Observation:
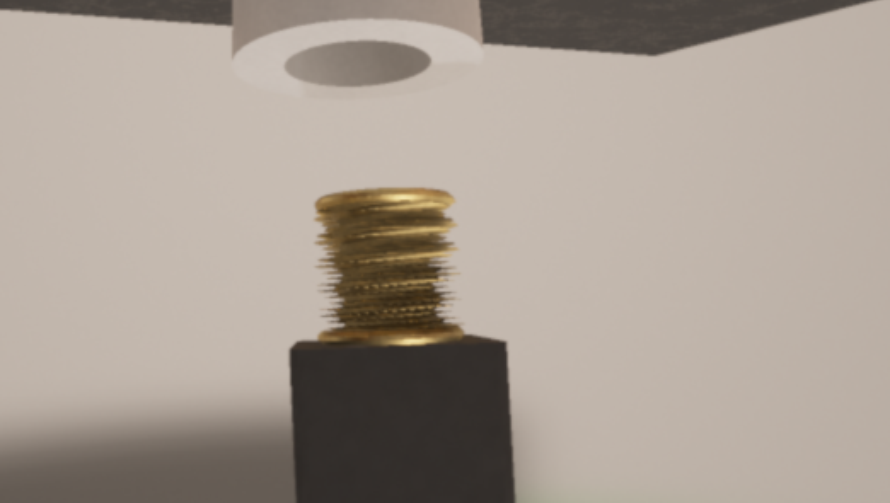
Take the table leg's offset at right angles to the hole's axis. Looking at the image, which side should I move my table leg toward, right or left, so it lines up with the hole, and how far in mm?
Left, 2 mm
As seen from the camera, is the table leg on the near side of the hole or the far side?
near
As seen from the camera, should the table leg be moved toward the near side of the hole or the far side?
far
